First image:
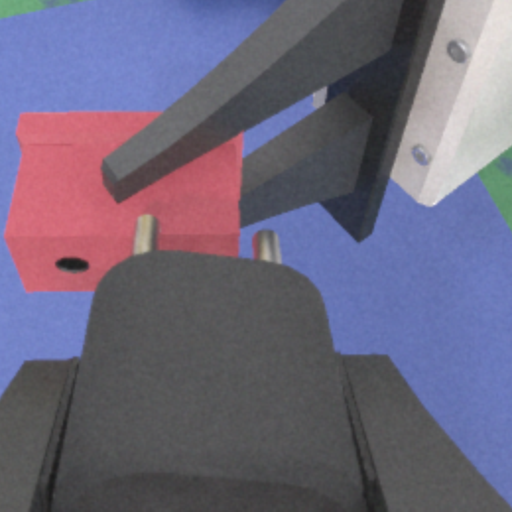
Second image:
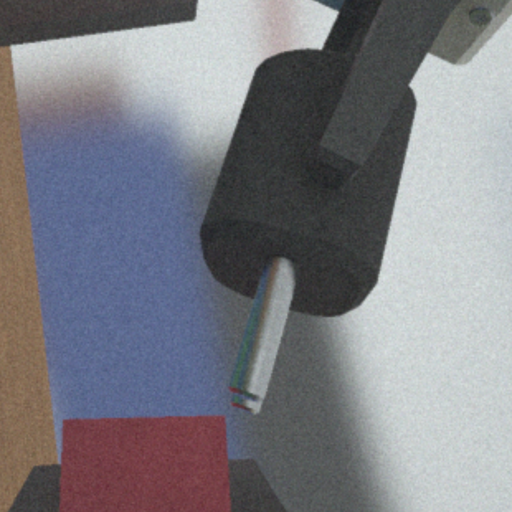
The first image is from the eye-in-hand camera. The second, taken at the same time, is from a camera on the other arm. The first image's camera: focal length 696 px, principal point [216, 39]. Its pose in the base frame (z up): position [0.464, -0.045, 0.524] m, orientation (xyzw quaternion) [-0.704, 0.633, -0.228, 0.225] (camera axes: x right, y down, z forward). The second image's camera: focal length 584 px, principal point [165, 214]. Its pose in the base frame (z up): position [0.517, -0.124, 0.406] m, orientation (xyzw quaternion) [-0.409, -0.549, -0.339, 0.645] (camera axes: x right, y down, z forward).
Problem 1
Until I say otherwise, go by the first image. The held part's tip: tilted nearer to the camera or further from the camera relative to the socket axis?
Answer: further
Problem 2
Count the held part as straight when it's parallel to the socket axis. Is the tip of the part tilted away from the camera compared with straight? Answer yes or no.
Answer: yes
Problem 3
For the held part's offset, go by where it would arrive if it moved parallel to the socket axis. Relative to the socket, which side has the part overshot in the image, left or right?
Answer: Right
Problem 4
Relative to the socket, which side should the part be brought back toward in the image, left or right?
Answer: Left
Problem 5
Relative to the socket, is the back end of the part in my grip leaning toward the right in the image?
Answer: No
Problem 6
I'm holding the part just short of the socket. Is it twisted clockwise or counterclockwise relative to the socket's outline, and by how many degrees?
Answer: Clockwise, 9 degrees.
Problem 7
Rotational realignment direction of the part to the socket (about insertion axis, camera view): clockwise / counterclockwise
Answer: counterclockwise
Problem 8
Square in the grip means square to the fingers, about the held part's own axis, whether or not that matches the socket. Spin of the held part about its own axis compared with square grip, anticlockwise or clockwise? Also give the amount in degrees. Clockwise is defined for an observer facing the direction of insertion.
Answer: 9° clockwise
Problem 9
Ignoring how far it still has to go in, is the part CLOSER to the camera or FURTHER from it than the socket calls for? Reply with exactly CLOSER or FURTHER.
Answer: CLOSER
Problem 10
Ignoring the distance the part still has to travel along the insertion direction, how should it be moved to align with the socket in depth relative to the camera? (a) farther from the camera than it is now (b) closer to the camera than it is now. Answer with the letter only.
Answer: a
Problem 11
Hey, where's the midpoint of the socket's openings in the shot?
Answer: [127, 264]
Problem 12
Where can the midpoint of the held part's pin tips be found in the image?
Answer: [206, 230]
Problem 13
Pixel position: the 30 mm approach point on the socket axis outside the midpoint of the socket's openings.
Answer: [111, 458]
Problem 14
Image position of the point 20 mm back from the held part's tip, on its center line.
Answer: [207, 329]
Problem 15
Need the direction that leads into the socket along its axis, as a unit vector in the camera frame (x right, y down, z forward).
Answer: [-0.02, -0.70, 0.71]
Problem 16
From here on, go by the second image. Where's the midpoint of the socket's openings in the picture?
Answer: [144, 418]
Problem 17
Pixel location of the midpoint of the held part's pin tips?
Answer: [244, 404]
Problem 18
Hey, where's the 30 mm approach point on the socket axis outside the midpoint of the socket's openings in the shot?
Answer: [142, 232]
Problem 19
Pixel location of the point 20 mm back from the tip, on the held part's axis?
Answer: [283, 266]
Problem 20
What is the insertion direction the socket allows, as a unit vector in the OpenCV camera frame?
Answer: [0.02, 0.94, -0.34]
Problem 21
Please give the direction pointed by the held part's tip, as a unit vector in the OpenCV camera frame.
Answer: [-0.33, 0.88, -0.33]
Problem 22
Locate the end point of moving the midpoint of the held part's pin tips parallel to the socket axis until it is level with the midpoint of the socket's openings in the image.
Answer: [244, 415]
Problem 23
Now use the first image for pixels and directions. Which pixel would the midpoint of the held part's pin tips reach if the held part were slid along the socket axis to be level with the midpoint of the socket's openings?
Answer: [206, 223]
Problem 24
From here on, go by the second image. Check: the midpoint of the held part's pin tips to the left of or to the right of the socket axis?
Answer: right
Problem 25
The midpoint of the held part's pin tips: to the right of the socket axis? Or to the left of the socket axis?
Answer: right
